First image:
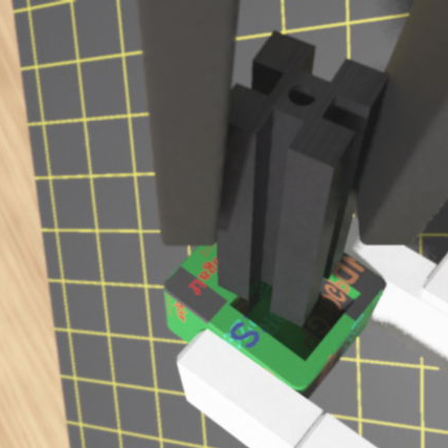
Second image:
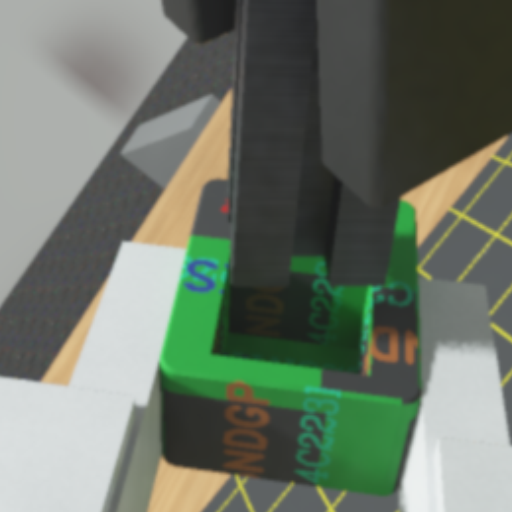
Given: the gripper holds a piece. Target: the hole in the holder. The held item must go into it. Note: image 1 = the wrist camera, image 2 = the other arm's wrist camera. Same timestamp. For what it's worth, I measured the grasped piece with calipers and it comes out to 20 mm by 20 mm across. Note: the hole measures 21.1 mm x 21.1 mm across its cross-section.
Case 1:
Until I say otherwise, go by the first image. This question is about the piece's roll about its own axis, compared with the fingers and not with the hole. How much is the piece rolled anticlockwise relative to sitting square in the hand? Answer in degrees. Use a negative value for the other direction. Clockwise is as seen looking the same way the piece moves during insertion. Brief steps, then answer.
Across its tip, its midline runs from (240, 250) to (323, 289)
Square in the fingers, that would run from (234, 270) to (327, 268)
So it's rolled about 31° clockwise
Answer: -31
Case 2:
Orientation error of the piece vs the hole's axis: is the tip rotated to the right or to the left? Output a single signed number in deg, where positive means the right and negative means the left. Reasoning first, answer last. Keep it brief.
Tip at (281, 269)
50 mm back along its center line: (300, 110)
If it were straight, that would be at (312, 118)
The difference has a component of 13.2 px to the left
At about 6.46 px/mm, that's 13.2 / 6.46 = 2.0 mm
Its rear end leans asin(2.0 / 50) = 2° that way, so its tip points to the right
Answer: +2
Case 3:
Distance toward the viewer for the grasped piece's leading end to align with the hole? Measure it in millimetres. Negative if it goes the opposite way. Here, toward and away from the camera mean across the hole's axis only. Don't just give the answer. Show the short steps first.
The first image: tip at (281, 269), hole at (295, 299)
The second image: tip at (301, 235), hole at (296, 305)
Let g be the gap along the axis, d the offset away from the first image's camera, and s the offset to the right in the first image
s ≈ -4.5 mm
In the first image it looks 5.4 mm out along the axis: 0.44 g + 0.9 d + 0.03 s = 5.4
In the second image it looks 9.5 mm out along the axis: 0.68 g + 0.31 d - 0.67 s = 9.5
Solving: g = 8.7 mm, d = 1.9 mm
Answer: +1.9
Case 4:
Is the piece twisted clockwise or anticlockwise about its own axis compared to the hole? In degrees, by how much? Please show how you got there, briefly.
Across its tip, its midline runs from (240, 250) to (323, 289)
Matched to the hole, that would run from (244, 244) to (319, 295)
So it's rolled about 10° anticlockwise
Answer: anticlockwise, 10 degrees
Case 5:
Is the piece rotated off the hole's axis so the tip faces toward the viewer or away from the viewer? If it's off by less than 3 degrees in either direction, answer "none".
none
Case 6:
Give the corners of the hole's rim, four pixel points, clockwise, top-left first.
(285, 241), (360, 293), (305, 361), (229, 304)
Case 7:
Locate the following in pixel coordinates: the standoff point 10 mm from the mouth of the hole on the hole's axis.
(300, 278)
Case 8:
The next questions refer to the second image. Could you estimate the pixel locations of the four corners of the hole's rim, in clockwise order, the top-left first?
(231, 243), (373, 260), (370, 375), (210, 354)
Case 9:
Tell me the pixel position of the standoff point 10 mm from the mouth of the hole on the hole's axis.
(301, 253)
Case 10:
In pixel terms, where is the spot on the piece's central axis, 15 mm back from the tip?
(310, 147)
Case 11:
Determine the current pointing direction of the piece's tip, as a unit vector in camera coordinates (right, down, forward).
[-0.04, 0.83, 0.56]
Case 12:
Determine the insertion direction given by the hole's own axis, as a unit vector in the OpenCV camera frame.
[-0.04, 0.80, 0.60]
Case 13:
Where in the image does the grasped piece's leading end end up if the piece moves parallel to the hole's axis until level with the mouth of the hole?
(296, 279)
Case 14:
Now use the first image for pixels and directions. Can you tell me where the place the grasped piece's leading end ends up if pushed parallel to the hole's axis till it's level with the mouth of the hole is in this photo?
(277, 287)
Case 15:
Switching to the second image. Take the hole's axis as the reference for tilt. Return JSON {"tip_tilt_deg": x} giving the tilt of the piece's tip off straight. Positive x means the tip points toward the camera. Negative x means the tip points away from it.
{"tip_tilt_deg": 3}
